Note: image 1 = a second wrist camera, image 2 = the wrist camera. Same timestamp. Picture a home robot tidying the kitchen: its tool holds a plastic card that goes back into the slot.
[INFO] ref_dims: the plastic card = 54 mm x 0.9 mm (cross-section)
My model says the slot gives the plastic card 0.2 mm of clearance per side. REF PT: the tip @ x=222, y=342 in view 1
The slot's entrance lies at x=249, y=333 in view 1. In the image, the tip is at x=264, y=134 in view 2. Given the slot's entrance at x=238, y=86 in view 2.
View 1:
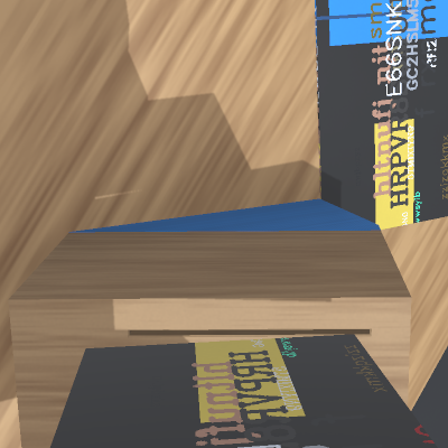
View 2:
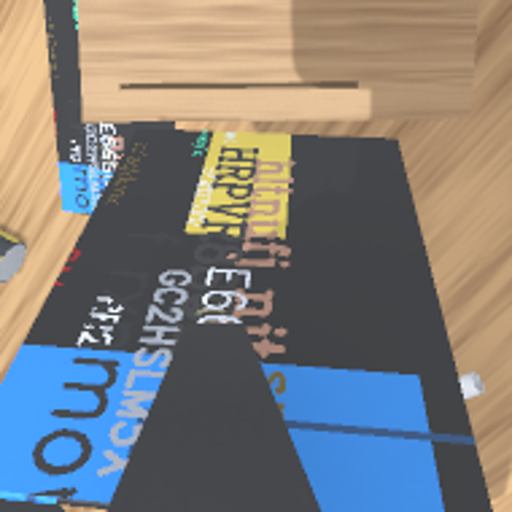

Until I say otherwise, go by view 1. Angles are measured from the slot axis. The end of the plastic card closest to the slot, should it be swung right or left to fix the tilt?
It should be swung right.
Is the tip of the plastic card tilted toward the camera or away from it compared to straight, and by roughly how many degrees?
Away from the camera, 7.4°
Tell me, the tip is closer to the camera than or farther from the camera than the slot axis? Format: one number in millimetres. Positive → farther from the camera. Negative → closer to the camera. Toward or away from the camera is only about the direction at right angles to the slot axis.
-5.1
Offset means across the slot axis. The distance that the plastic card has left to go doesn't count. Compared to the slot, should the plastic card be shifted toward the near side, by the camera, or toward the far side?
Toward the far side, 5.1 mm.
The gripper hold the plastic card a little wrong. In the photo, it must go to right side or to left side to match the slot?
Right side
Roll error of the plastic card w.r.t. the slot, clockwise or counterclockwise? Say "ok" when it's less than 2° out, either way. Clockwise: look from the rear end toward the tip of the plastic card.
ok
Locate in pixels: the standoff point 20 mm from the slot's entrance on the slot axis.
x=246, y=374
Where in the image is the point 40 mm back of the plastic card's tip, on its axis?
x=238, y=428
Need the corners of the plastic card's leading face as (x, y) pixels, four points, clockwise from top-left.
x=93, y=347, x=347, y=334, x=347, y=338, x=93, y=352
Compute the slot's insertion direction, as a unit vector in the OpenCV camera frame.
[0.00, -0.22, 0.97]
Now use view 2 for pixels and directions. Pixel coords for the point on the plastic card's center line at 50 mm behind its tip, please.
x=243, y=285
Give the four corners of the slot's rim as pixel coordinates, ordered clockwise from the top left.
x=125, y=84, x=352, y=82, x=352, y=87, x=125, y=89
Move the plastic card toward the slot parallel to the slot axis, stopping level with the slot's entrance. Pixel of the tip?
x=259, y=109
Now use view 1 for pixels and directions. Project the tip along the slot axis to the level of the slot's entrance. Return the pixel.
x=228, y=309
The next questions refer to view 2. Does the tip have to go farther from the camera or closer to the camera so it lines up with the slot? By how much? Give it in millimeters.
Closer, 6.4 mm
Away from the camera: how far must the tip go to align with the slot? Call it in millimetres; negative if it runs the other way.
-6.4
